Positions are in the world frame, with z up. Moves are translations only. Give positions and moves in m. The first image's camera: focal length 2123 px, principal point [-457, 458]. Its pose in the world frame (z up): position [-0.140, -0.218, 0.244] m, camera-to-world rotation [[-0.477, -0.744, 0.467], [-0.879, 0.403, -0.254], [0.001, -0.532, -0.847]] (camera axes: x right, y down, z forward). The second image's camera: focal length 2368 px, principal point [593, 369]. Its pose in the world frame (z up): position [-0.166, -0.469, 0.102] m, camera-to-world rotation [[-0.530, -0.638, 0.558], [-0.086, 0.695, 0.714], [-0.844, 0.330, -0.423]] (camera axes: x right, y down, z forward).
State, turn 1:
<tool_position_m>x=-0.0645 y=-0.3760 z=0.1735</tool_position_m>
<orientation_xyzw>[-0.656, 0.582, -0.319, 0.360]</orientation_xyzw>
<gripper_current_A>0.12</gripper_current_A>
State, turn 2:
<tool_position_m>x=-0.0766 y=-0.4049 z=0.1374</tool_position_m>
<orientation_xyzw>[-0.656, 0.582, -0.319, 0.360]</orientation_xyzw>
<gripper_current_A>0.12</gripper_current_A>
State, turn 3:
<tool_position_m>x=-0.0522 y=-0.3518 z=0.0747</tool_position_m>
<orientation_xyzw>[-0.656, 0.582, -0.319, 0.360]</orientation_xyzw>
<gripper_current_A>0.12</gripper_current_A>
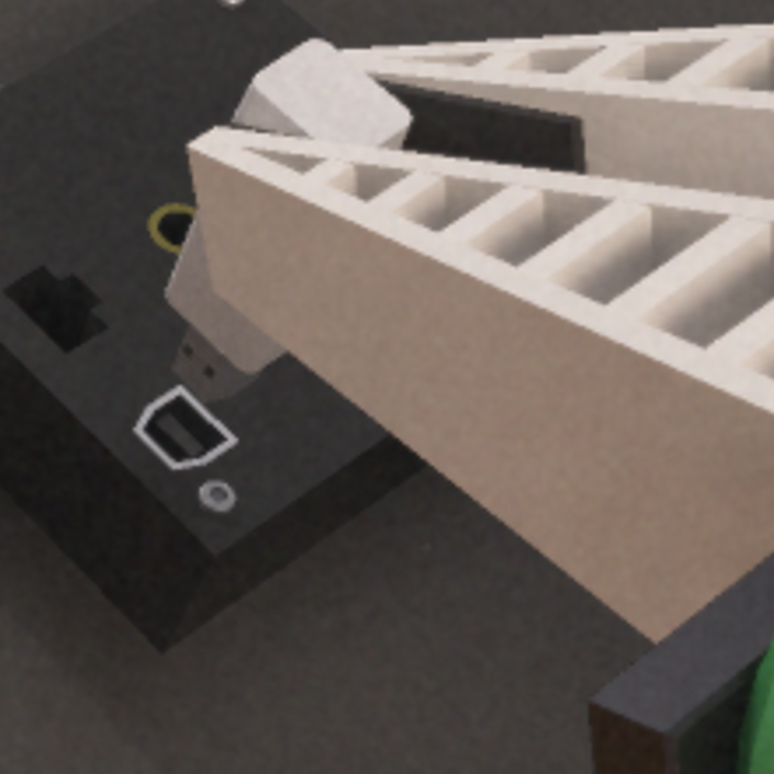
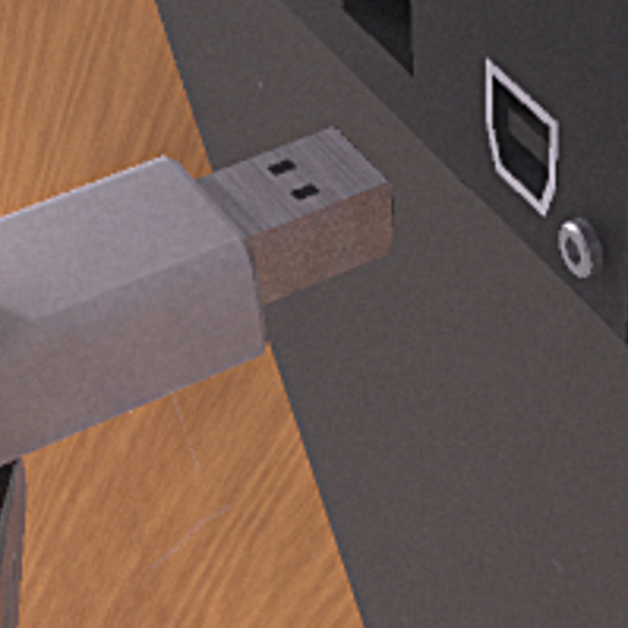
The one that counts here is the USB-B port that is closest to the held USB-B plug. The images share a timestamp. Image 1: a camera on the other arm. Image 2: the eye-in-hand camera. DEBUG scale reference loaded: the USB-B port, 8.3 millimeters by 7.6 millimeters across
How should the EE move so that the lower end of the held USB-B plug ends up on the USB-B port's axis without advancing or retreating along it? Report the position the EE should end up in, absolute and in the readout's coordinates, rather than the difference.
x=-0.0522 y=-0.3517 z=0.0747
